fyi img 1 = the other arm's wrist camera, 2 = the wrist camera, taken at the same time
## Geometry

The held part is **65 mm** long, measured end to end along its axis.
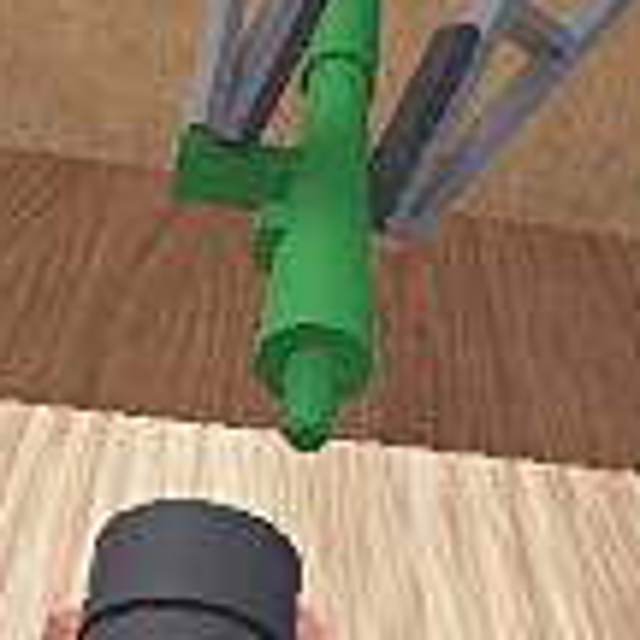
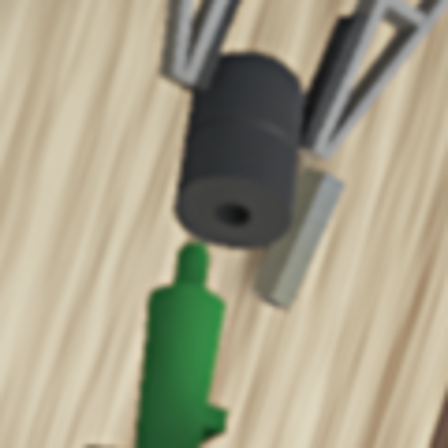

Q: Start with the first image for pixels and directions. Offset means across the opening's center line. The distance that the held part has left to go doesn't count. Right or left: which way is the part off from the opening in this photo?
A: It's off to the right.
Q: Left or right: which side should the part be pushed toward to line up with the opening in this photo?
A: left
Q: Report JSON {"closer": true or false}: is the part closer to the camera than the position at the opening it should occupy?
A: {"closer": true}
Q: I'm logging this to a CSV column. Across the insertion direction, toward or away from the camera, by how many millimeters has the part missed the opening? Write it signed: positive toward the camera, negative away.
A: 4
